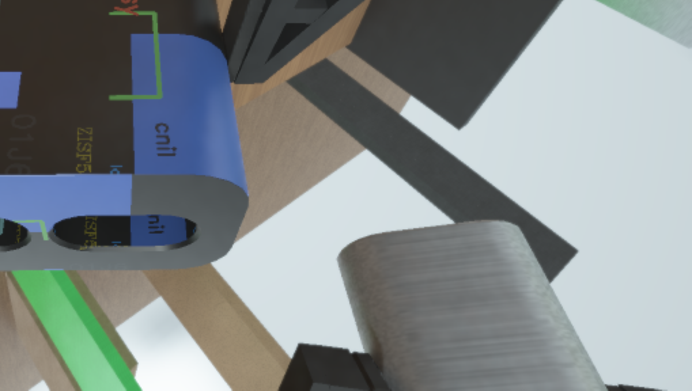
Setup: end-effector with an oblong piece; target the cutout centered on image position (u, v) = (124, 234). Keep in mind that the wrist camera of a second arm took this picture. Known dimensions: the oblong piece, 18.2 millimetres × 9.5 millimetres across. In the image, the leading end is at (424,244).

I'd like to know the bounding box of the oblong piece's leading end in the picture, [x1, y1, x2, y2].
[336, 218, 518, 268]
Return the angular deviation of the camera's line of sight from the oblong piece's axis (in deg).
69
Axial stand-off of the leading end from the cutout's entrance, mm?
8.9 mm
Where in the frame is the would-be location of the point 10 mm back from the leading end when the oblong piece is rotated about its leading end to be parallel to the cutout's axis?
(461,348)
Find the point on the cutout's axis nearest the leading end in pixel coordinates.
(125,300)
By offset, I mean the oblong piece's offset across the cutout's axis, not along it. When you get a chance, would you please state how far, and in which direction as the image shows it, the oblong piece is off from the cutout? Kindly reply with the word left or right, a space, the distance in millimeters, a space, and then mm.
right 34.7 mm
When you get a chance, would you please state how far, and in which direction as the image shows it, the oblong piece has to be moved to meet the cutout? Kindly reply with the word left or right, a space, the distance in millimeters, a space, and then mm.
left 34.7 mm
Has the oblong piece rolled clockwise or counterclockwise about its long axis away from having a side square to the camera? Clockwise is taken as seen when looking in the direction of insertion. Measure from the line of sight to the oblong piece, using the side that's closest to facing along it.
Clockwise
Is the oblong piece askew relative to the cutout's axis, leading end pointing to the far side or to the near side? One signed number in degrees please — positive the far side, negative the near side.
3
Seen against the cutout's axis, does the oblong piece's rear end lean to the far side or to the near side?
Near side
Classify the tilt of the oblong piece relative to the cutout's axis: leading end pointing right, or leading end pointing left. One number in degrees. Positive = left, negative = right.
2
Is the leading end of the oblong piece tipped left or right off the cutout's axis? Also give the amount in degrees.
2° left
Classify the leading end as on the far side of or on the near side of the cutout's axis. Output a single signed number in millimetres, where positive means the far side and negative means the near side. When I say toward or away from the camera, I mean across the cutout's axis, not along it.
-10.0
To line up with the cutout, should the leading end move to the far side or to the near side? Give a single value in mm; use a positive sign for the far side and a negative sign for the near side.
10.0
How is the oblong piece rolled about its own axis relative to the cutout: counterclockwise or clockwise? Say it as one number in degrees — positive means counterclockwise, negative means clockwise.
13
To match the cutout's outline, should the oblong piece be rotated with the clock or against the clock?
with
